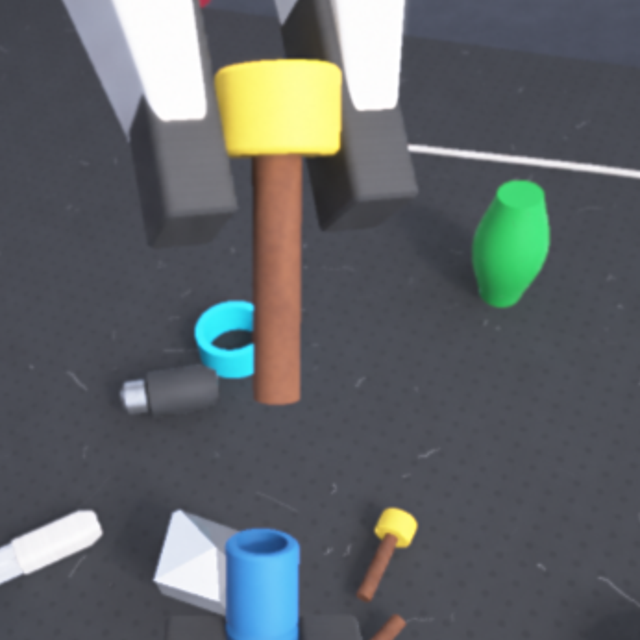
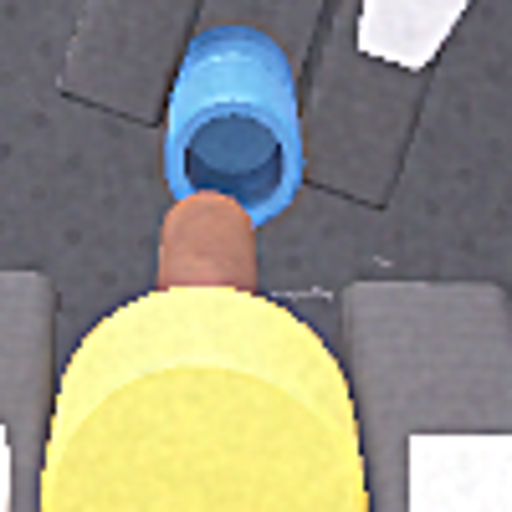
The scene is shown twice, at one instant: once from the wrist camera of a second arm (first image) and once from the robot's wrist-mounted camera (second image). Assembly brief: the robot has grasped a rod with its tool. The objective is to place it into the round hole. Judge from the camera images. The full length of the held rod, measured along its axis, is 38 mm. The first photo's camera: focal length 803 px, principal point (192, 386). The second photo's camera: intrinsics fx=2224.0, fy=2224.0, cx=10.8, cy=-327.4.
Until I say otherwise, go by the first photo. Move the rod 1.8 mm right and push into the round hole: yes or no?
No. That move goes the wrong way. Move the rod 1.8 mm left. Then guide it straight in.
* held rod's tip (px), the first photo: (276, 398)
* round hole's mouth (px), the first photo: (261, 542)
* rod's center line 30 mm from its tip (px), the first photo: (276, 147)
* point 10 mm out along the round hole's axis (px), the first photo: (261, 469)
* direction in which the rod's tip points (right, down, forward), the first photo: [0.02, 0.97, 0.23]
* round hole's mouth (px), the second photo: (234, 163)
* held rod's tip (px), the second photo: (208, 238)
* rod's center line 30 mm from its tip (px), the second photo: (204, 436)
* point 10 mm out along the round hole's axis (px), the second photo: (234, 206)
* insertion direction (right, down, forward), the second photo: [0.09, -0.06, 0.99]
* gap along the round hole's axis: 19.5 mm
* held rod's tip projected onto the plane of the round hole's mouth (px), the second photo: (210, 151)
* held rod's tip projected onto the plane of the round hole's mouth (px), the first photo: (275, 543)
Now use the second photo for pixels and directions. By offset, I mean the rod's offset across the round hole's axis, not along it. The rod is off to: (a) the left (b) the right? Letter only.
a
